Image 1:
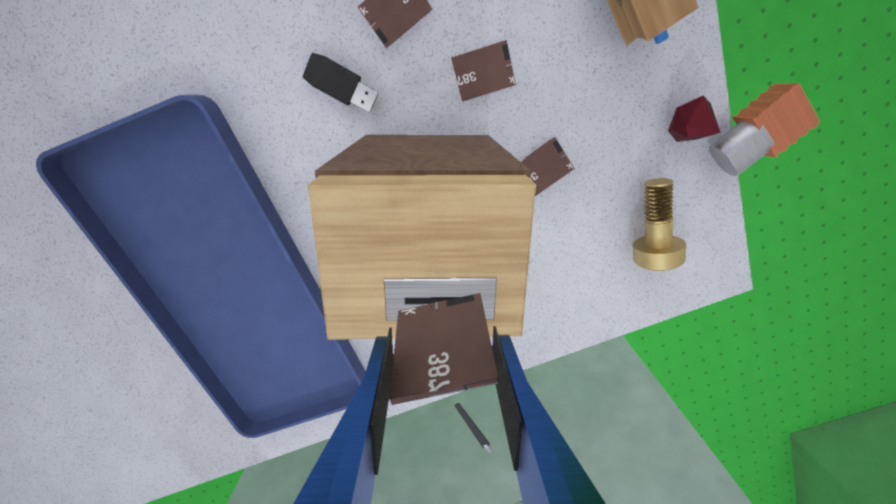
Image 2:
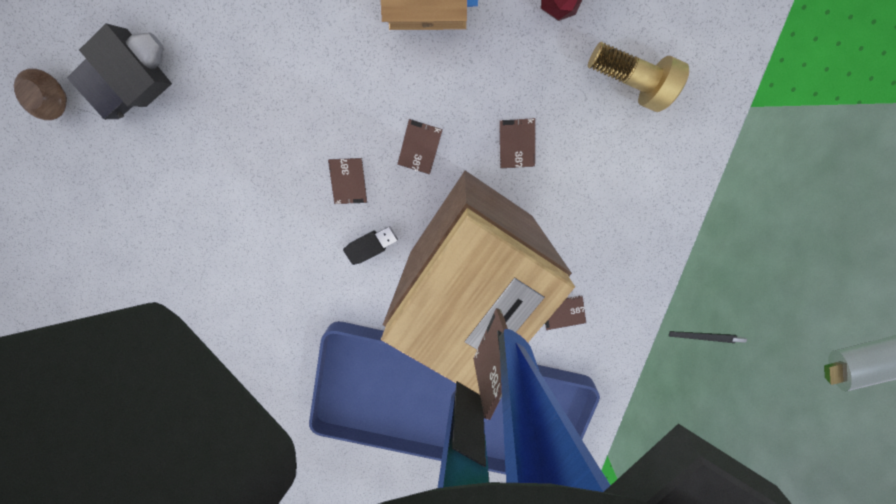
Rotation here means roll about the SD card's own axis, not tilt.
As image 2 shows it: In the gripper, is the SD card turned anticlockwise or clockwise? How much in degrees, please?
anticlockwise, 14°
